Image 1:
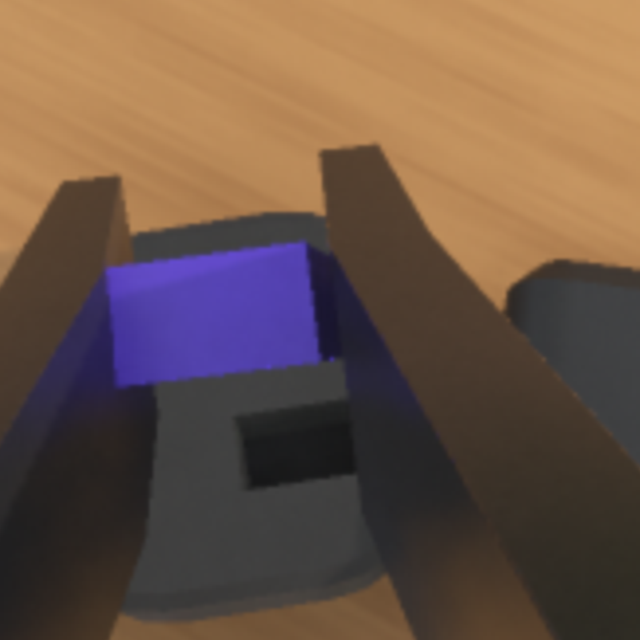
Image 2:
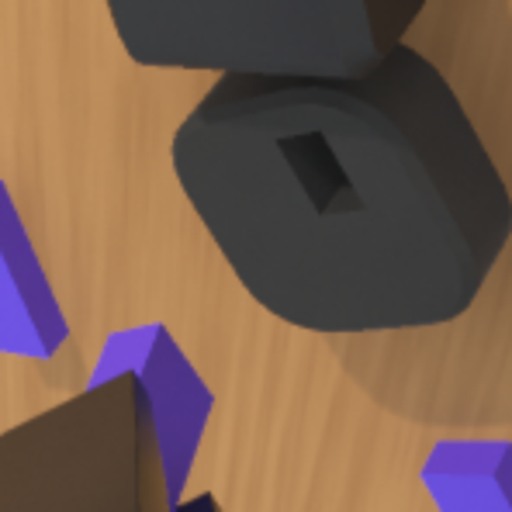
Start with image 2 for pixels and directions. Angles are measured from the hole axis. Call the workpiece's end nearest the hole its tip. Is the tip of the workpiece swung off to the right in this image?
No.
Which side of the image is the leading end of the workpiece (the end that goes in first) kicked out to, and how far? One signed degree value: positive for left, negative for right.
11°
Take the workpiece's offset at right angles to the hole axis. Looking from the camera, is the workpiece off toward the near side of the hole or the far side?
Far side
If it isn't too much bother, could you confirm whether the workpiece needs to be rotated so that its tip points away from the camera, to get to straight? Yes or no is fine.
No
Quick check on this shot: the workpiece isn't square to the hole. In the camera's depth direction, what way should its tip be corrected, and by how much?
Toward the camera, 8°
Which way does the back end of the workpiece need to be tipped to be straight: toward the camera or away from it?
The back end needs to be tipped away from the camera.
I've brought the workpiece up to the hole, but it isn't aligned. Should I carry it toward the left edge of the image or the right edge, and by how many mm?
The right edge, 2.0 mm
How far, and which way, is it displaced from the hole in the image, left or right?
2.0 mm left
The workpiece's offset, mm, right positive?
-2.0 mm
